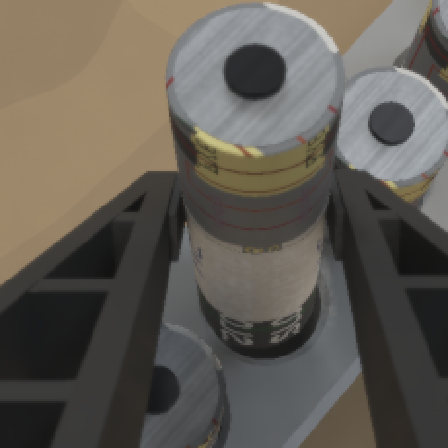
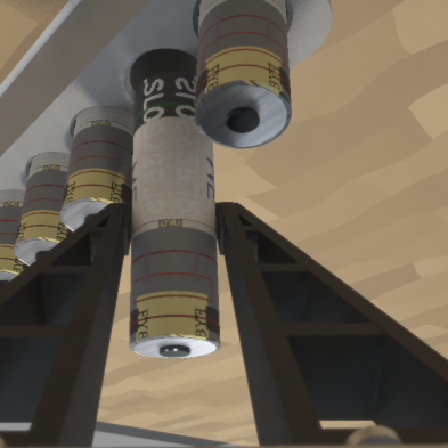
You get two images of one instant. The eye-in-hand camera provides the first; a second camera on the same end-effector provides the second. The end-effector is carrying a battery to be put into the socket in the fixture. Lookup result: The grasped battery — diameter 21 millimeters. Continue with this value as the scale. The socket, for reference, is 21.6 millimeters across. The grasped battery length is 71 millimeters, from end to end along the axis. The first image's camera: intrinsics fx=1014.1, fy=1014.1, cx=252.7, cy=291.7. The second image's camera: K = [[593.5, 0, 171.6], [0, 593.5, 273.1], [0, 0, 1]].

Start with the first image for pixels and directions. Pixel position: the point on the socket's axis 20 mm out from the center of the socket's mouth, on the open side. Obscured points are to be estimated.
(272, 272)

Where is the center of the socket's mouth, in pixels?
(264, 301)

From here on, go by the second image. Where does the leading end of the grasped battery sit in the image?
(172, 97)

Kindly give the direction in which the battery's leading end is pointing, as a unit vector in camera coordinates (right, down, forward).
[-0.01, -0.93, 0.36]

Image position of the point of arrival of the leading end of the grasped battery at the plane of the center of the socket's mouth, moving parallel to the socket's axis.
(173, 84)

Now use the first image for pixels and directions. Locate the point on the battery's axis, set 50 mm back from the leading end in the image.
(255, 158)

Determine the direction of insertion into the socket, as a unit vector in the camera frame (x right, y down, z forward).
[-0.05, 0.24, 0.97]

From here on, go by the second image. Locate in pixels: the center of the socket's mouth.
(167, 83)

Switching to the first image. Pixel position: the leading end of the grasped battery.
(256, 293)

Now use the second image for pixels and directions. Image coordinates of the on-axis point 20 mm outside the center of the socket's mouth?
(163, 139)

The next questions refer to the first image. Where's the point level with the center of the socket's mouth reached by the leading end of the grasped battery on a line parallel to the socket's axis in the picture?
(255, 299)

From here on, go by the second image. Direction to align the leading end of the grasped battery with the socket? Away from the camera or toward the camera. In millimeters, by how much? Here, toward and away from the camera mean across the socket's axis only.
Toward, 0.1 mm

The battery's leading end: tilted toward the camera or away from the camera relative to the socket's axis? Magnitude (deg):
Toward, 7 degrees

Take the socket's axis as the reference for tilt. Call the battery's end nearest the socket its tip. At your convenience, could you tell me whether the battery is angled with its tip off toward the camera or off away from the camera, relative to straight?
Toward

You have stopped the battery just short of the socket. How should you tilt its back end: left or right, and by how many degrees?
Left, 4°

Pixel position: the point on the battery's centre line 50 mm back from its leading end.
(174, 267)

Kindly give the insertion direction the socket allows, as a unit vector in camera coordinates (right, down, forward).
[0.05, -0.88, 0.48]
